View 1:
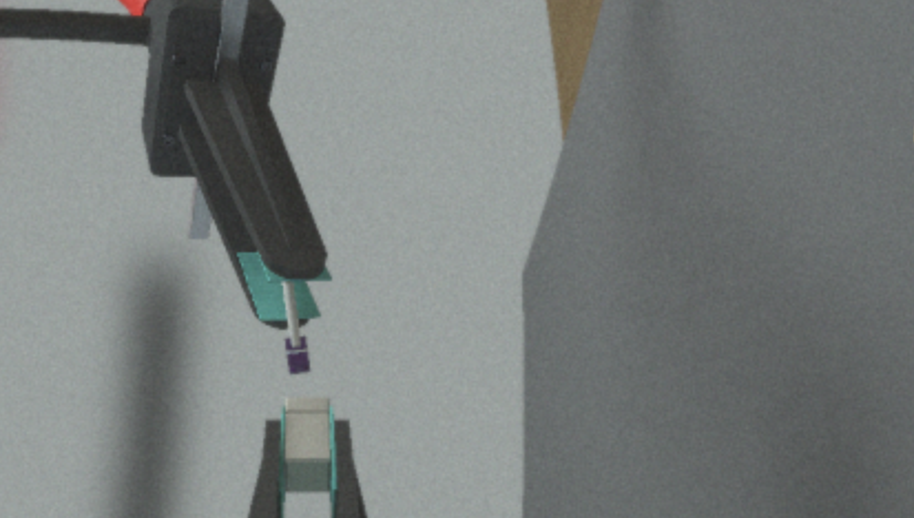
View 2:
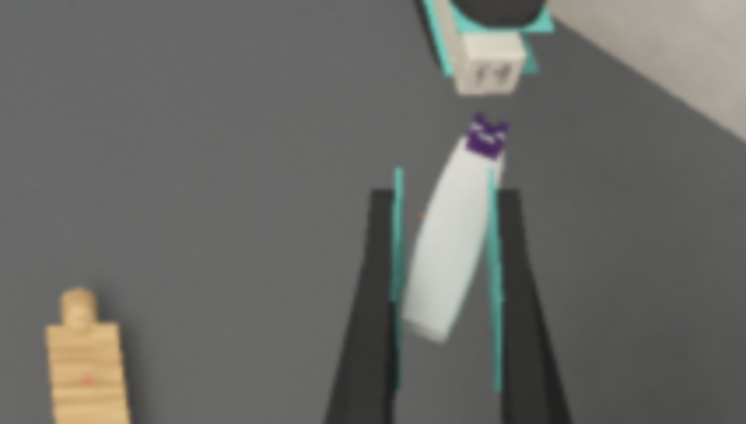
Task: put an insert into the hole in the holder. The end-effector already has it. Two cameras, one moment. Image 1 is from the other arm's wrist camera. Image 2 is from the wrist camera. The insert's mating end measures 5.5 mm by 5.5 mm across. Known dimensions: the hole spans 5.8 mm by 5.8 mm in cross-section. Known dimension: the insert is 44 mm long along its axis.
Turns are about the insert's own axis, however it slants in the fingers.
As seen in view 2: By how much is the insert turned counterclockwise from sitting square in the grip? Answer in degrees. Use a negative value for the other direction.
-17

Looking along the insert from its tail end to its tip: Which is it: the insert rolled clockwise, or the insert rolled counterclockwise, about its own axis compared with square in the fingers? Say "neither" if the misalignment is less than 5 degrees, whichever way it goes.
clockwise

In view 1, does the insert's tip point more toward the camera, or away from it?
toward
